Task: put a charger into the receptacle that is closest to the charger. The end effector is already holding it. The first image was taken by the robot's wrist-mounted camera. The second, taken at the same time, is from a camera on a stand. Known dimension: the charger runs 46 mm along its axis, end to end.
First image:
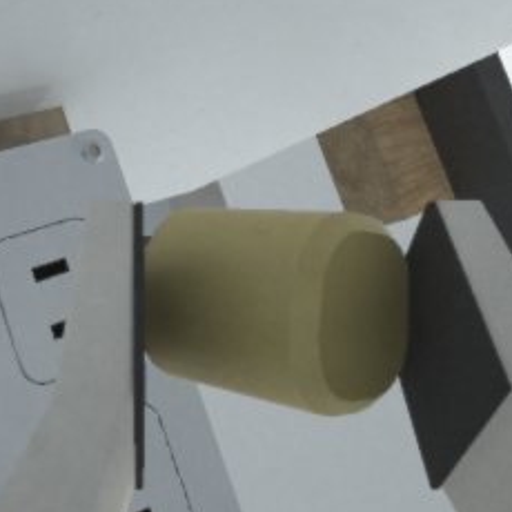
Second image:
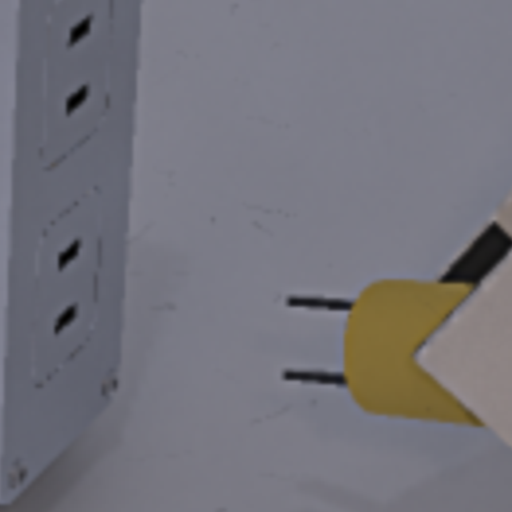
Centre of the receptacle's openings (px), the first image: (60, 298)
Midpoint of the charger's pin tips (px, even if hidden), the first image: (103, 278)
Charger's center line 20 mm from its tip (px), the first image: (196, 291)
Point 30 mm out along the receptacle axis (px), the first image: (106, 281)
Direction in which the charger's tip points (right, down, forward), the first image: [-0.68, 0.00, 0.74]
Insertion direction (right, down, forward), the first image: [-0.37, 0.23, 0.90]
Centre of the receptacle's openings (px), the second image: (67, 286)
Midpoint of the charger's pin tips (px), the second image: (295, 337)
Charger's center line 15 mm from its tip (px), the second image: (363, 344)
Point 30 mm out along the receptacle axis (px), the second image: (224, 328)
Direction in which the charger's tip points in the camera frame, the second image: [-0.75, -0.08, 0.66]
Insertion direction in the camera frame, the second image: [-0.92, -0.25, 0.31]
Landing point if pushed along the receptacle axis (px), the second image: (78, 279)
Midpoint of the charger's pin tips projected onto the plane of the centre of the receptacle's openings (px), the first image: (39, 301)

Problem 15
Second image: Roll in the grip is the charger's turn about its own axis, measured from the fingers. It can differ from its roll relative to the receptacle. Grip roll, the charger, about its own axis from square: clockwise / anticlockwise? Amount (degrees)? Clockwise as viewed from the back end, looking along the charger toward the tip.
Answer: 7.5° clockwise

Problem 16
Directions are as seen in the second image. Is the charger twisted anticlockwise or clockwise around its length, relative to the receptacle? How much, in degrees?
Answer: 20.5° clockwise

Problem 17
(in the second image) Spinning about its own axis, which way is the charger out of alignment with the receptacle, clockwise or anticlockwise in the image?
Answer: It's out clockwise.

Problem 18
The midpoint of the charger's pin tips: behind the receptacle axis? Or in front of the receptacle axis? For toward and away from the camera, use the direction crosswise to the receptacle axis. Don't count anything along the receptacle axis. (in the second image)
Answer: Behind

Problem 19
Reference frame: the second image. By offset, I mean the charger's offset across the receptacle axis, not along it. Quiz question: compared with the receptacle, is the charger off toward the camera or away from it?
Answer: Away from it

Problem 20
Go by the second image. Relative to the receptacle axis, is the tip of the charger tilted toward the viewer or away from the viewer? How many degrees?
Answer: 23.3° away

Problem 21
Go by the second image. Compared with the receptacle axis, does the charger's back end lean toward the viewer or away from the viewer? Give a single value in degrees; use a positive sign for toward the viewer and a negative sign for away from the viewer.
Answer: +23.3
